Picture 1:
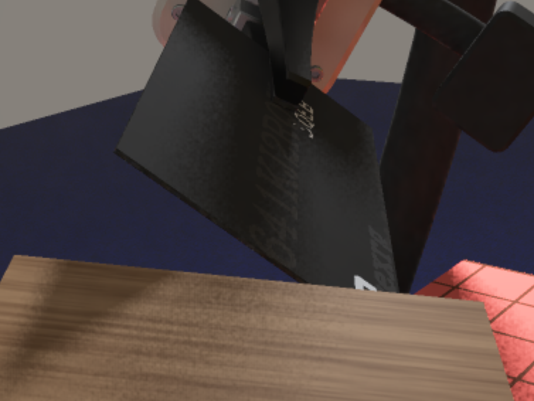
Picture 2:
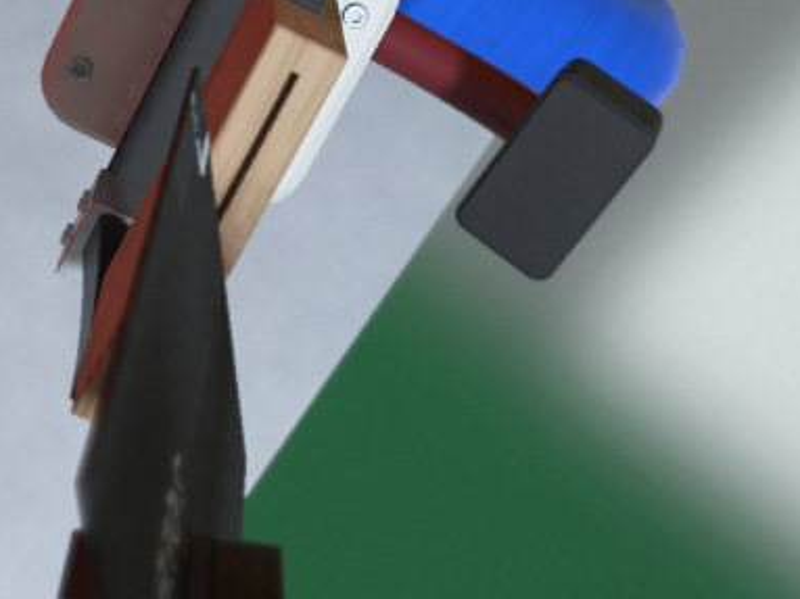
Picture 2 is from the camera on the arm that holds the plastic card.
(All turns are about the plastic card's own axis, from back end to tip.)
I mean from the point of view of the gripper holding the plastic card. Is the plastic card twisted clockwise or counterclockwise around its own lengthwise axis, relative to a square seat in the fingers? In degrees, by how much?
Counterclockwise, 11°

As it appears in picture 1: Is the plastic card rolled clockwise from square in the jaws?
Yes

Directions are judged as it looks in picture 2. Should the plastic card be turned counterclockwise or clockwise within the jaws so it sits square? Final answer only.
Clockwise

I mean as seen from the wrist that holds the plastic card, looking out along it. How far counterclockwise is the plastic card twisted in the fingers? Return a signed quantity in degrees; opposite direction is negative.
11
